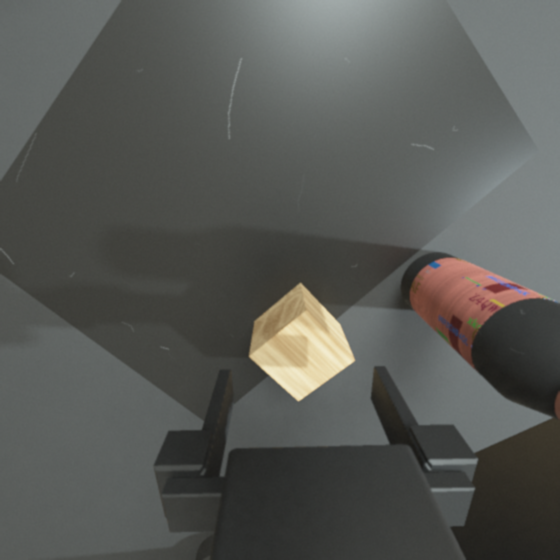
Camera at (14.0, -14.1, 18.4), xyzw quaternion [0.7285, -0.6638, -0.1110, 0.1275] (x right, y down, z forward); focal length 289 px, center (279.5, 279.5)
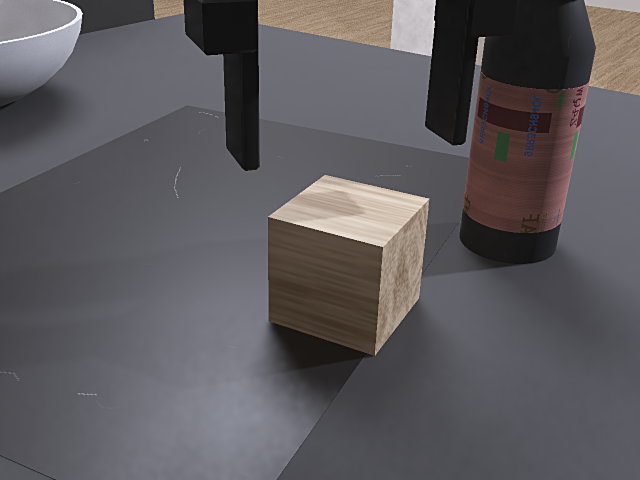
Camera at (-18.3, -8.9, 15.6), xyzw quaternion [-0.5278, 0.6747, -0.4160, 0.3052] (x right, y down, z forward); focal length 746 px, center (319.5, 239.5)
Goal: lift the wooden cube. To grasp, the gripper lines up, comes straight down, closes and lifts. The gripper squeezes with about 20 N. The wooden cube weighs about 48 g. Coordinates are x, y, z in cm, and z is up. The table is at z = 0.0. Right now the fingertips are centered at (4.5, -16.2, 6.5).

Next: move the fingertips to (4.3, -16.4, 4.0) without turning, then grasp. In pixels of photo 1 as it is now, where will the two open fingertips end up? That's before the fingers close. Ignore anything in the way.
(241, 357) and (359, 354)

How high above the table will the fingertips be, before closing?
4.0 cm

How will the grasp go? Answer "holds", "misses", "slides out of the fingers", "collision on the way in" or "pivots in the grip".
holds

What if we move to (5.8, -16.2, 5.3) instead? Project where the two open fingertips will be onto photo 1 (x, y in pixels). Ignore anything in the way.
(237, 348) and (368, 345)

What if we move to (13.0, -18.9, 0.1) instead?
(297, 204) and (409, 202)

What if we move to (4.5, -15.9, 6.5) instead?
(225, 384) and (363, 381)

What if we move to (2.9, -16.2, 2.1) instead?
(241, 359) and (346, 357)
